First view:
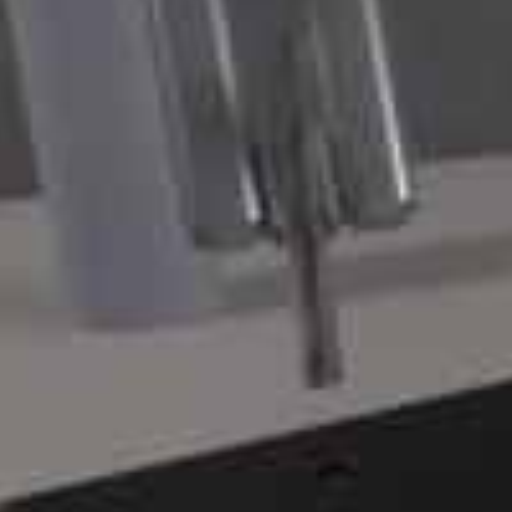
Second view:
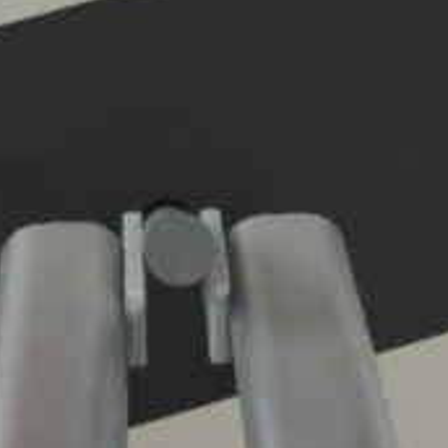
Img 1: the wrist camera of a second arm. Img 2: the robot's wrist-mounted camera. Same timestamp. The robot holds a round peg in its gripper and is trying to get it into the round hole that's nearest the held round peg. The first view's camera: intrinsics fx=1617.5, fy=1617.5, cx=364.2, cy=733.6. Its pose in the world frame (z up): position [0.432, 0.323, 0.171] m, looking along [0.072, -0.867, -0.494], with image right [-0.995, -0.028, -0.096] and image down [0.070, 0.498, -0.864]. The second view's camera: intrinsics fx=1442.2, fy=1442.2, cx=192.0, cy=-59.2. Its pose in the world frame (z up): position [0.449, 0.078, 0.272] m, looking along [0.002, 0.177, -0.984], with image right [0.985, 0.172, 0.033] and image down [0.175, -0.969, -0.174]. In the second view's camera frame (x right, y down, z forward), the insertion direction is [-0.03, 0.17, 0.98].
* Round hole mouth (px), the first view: (333, 471)
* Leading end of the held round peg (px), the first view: (323, 381)
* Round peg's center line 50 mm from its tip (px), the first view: (283, 41)
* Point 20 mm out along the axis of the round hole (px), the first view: (320, 351)
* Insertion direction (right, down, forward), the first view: [0.10, 0.86, 0.49]
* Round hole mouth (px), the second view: (166, 228)
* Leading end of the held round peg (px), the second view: (168, 233)
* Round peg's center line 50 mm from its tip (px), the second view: (179, 248)
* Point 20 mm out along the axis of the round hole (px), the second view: (168, 232)
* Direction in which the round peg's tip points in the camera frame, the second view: [-0.04, 0.17, 0.98]
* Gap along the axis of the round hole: 15.0 mm
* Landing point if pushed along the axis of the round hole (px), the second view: (166, 230)
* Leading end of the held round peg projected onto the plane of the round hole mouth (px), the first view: (333, 471)

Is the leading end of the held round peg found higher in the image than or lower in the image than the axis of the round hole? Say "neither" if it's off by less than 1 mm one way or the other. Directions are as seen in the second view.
neither
